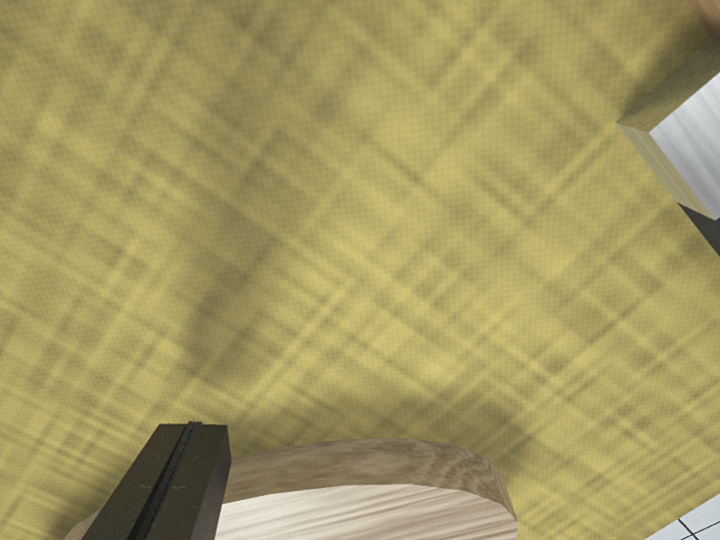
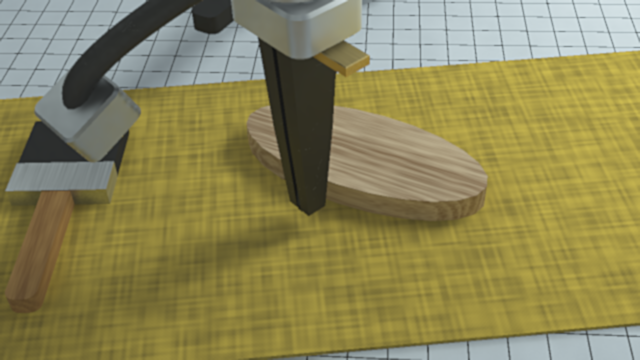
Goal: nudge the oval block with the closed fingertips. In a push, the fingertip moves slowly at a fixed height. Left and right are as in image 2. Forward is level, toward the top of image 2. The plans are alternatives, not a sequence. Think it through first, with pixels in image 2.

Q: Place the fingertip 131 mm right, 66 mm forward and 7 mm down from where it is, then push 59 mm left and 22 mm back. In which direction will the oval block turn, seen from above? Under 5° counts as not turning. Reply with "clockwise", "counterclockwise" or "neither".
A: Center of mass: [361, 158]
Path: [505, 139] to [420, 162]
Looking along the push, its line passes 15 mm left of the center of mass.
Pushing on the left turns it clockwise.
Answer: clockwise

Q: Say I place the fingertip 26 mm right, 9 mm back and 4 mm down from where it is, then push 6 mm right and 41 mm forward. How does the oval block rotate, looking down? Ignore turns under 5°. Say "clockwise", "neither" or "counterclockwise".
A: Center of mass: [361, 158]
Path: [351, 219] to [359, 173]
The line of the push goes through the center of mass.
That leaves almost no lever to turn it.
Answer: neither

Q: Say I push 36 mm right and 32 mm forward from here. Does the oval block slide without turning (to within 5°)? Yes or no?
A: Center of mass: [361, 158]
Path: [307, 205] to [365, 169]
Looking along the push, its line passes 12 mm right of the center of mass.
Pushing on the right turns it counterclockwise.
Answer: No

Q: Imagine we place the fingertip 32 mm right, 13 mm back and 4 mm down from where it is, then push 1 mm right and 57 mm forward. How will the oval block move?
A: Center of mass: [361, 158]
Path: [361, 224] to [360, 162]
Looking along the push, its line passes 1 mm left of the center of mass.
That leaves almost no lever to turn it.
Answer: It slides along with almost no turn.

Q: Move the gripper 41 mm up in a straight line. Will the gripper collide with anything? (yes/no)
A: Path of the gripper's tip: [307, 205] to [304, 154]
Height above the table: 12 mm to 53 mm
Nothing is in the way.
Answer: no

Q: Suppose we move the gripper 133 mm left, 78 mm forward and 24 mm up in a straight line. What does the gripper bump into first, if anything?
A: Path of the gripper's tip: [307, 205] to [106, 101]
Height above the table: 12 mm to 36 mm
Nothing is in the way.
Answer: Nothing
